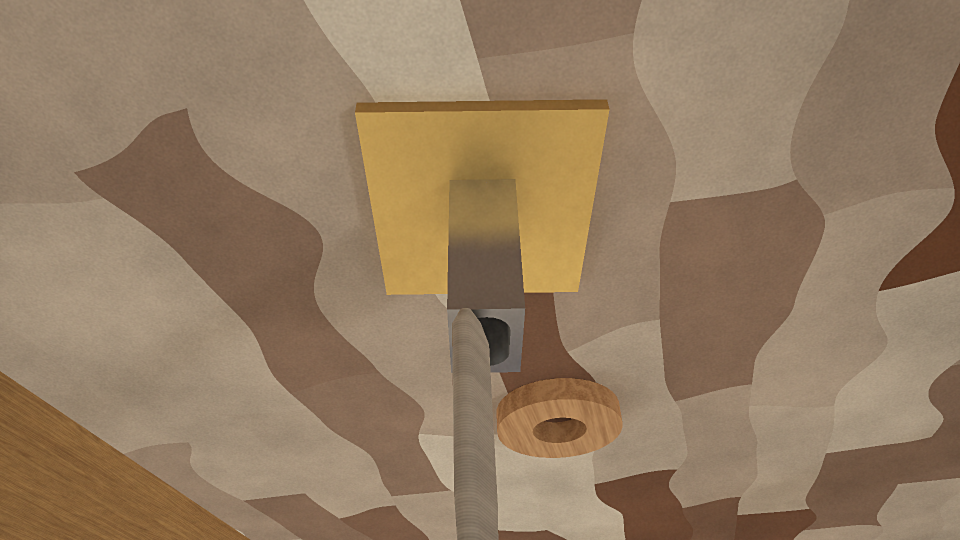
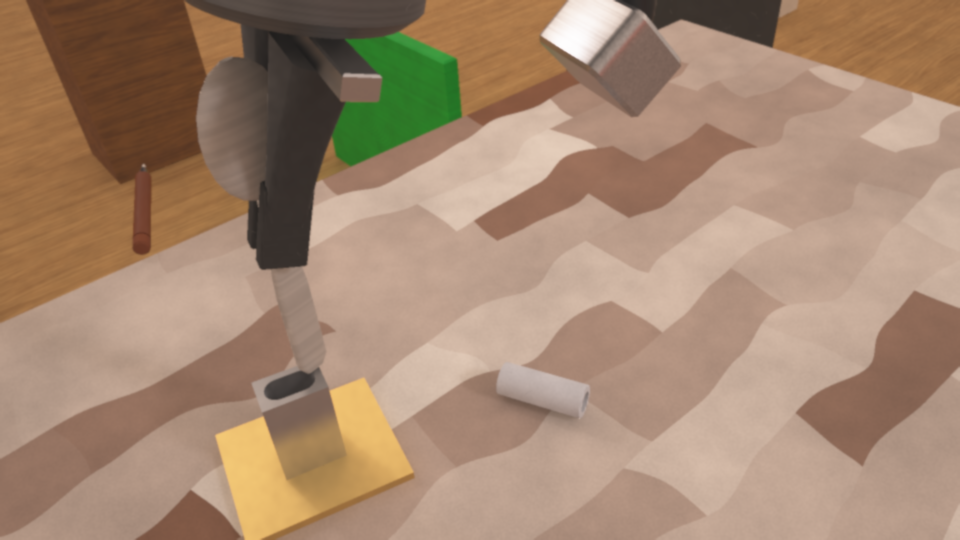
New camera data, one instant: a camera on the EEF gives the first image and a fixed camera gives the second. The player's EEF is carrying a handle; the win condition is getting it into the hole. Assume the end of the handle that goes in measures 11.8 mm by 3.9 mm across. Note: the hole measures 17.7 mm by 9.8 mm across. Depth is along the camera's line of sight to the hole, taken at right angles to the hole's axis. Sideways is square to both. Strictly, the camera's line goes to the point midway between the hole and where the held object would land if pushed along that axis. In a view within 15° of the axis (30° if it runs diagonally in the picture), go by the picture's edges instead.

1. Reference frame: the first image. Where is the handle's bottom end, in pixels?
[470, 318]
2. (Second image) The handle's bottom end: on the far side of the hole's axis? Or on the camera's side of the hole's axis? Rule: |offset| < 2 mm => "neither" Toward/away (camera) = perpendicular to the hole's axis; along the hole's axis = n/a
Far side
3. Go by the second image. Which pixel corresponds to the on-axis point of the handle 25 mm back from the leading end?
[299, 314]
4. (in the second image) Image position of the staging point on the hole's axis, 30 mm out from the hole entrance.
[269, 320]
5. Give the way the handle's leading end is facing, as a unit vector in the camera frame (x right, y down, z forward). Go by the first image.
[-0.04, -0.76, 0.64]
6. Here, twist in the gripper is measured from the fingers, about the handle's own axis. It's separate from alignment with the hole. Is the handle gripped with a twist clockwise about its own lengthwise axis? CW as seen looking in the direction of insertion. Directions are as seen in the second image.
No
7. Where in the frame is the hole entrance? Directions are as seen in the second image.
[289, 384]
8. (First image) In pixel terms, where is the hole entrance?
[485, 342]
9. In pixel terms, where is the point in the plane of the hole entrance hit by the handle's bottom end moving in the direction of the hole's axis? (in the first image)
[470, 314]
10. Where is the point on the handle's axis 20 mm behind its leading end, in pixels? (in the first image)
[473, 411]
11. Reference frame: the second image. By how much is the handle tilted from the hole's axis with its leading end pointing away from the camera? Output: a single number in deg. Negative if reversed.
1
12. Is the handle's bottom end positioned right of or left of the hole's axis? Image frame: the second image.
Right
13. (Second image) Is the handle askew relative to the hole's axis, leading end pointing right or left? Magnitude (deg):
0°
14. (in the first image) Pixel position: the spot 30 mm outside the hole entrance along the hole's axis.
[489, 484]
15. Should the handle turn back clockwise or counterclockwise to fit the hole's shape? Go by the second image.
clockwise
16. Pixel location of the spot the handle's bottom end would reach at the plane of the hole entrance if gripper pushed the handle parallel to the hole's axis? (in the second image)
[314, 368]
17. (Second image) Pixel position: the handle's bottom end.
[314, 366]
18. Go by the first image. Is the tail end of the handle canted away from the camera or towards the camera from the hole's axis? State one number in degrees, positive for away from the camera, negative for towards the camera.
0
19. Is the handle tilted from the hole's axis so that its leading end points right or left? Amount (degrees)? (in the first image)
1° left
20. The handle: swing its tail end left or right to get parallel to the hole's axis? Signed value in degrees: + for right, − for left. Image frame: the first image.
-1
